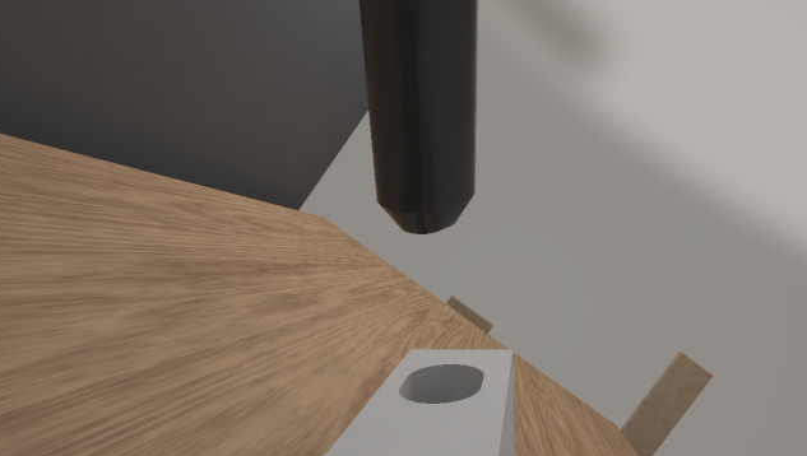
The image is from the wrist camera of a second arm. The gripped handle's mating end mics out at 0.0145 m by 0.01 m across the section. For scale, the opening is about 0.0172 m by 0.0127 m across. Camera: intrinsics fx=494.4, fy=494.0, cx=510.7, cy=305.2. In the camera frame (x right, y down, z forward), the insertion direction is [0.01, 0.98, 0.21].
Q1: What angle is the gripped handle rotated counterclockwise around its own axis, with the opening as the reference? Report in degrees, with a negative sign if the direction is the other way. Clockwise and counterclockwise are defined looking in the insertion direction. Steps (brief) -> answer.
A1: Across its leading end, its midline runs from (412, 217) to (445, 228)
Matched to the opening, that would run from (407, 221) to (450, 224)
So it's rolled about 31° clockwise
=> -31
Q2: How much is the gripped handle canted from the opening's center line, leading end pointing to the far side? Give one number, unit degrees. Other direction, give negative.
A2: +19
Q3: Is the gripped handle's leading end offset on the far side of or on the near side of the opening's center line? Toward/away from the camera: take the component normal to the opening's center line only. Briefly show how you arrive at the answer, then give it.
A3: Leading end at (428, 222), opening at (443, 381)
Gap along the axis ≈ 25.3 mm
Pushed straight in, it lands at (437, 393)
Its miss has a component of 11.0 px to the near side
Scale that way ≈ 2.37 px/mm
Offset = 11.0 / 2.37 = 4.6 mm
=> near side
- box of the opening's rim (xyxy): [399, 364, 483, 403]
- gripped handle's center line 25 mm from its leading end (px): (421, 15)
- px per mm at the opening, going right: 6.3
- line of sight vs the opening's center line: 69 degrees
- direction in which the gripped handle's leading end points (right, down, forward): [-0.05, 0.86, 0.51]
